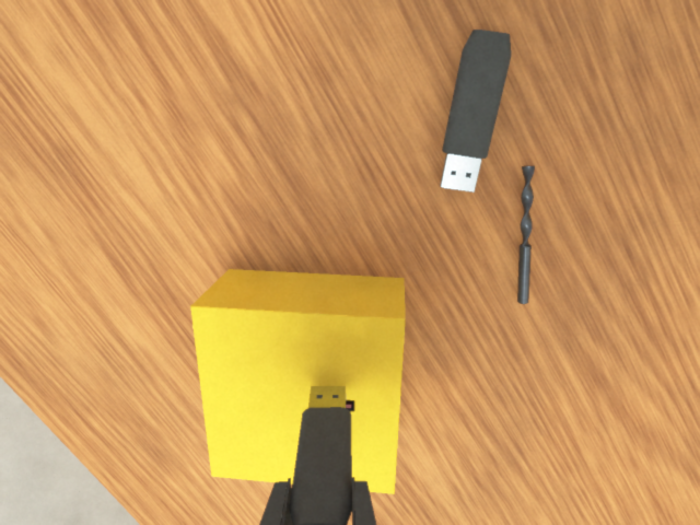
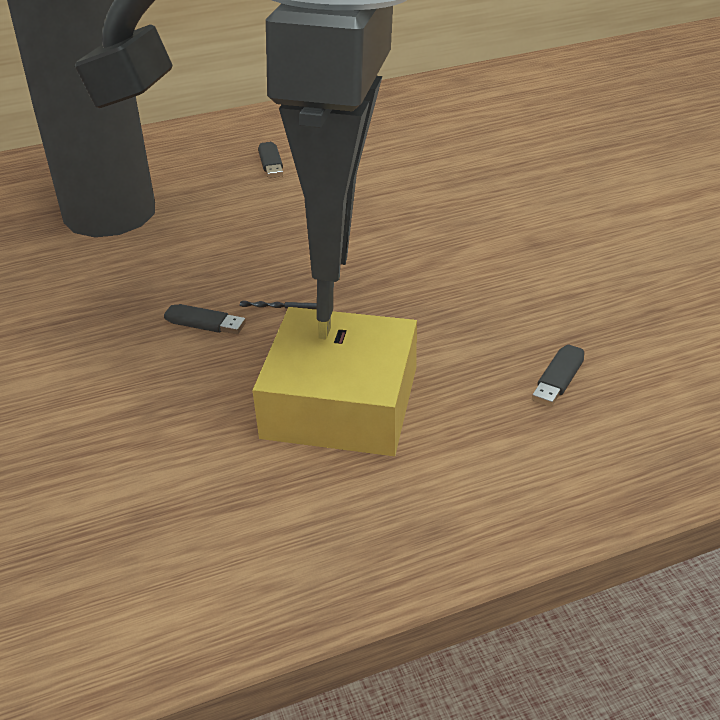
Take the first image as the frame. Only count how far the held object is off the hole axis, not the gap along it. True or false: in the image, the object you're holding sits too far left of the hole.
True
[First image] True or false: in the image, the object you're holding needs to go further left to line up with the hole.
False
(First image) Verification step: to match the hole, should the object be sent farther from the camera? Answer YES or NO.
YES
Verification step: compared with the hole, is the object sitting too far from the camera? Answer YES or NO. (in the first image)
NO
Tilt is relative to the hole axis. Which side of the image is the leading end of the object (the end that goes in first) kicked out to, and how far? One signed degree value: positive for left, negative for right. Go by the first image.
6.6°
